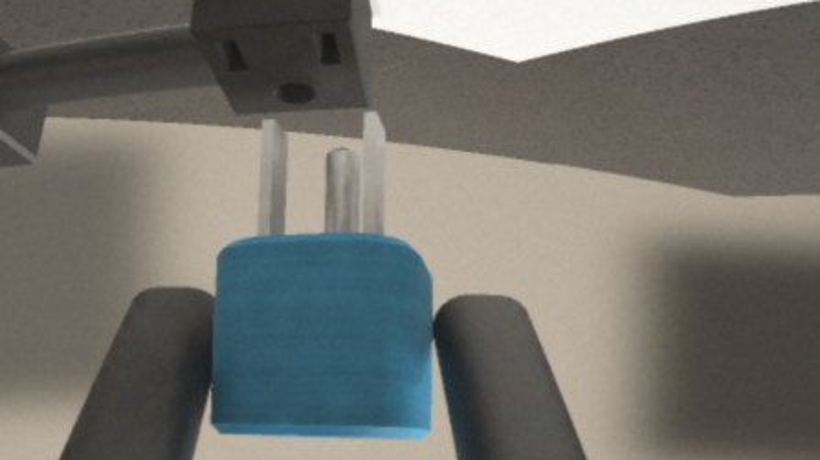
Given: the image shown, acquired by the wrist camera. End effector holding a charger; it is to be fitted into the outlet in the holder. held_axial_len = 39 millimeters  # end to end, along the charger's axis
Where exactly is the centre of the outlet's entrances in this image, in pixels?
(286, 72)
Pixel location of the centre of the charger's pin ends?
(333, 137)
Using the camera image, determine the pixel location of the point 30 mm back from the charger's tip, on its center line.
(328, 364)
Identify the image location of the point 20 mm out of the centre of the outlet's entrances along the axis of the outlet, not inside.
(279, 206)
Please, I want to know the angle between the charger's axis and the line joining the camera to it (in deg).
68 degrees
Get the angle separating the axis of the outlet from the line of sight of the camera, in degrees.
58 degrees
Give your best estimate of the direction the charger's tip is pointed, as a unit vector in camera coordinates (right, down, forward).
[0.03, -1.00, 0.07]
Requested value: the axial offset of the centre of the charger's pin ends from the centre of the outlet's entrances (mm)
10 mm
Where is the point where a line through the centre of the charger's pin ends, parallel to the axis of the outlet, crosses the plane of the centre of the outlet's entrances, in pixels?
(335, 74)
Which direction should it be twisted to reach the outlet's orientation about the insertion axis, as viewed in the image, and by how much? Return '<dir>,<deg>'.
clockwise,4
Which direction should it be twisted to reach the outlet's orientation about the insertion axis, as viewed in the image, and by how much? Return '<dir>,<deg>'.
clockwise,4
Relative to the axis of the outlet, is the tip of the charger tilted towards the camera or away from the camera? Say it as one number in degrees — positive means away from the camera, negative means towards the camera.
-5
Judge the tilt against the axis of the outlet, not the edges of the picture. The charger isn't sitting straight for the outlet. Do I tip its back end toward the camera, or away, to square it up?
Toward
